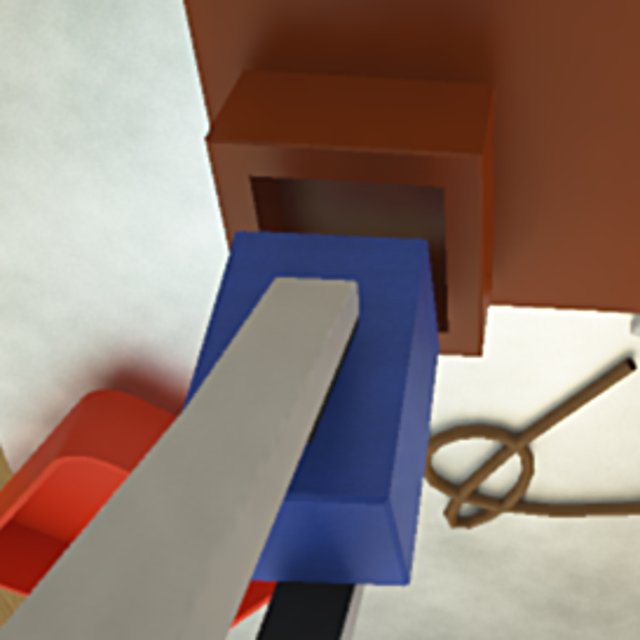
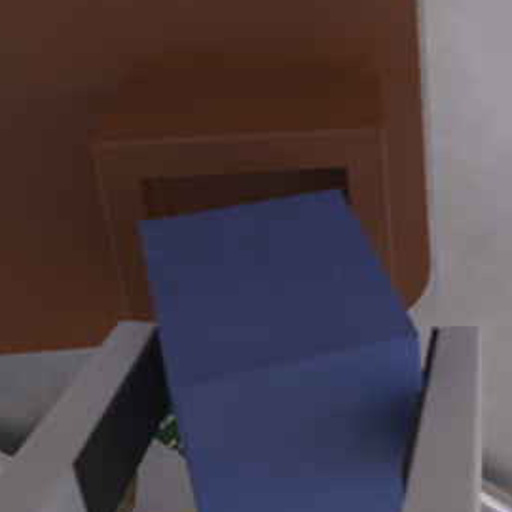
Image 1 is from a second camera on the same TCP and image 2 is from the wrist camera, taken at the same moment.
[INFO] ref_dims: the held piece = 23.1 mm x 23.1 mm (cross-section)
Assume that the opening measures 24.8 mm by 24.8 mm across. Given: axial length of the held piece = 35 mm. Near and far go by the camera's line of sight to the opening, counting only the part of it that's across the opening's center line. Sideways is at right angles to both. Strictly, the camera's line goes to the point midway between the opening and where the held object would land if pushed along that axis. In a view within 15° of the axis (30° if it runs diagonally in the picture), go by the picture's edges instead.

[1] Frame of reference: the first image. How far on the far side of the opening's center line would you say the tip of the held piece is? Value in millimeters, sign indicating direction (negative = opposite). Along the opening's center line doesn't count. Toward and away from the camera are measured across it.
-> 0.1
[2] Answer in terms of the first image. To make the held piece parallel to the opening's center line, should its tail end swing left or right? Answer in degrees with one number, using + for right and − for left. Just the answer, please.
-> -4
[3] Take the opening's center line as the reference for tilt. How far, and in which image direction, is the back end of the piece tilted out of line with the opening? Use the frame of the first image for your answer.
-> 4° to the right
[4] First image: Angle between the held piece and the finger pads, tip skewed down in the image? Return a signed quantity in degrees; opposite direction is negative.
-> -24
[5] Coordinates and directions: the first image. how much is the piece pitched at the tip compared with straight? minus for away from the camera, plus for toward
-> +12°
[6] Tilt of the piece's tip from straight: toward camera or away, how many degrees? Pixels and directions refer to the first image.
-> Toward, 12°
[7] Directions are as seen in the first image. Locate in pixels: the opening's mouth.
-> (355, 259)
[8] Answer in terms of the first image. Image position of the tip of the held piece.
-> (345, 291)
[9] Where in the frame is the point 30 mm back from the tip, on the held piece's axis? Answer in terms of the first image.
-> (303, 500)
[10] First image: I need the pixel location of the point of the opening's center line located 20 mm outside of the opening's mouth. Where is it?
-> (324, 359)
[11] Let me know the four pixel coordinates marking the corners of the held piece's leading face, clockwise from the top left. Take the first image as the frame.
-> (242, 231), (423, 239), (435, 343), (278, 336)
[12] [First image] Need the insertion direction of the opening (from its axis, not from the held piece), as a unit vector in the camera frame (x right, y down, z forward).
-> [0.02, -0.66, 0.75]
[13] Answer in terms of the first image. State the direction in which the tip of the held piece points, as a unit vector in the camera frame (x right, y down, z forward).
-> [0.03, -0.81, 0.58]
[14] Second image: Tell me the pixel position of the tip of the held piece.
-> (254, 286)
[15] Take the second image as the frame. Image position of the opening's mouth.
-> (257, 259)
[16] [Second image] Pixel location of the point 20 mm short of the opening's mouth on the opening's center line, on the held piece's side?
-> (245, 347)
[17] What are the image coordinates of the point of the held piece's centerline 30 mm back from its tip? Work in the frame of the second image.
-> (303, 428)
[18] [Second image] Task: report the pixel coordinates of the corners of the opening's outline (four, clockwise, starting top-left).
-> (139, 179), (347, 166), (362, 331), (173, 347)
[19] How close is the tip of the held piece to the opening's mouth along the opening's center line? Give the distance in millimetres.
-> 6.7 mm
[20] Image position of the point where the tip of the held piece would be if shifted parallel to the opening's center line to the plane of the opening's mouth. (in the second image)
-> (258, 259)
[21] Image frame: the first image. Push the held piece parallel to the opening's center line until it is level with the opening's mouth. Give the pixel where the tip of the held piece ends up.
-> (355, 259)
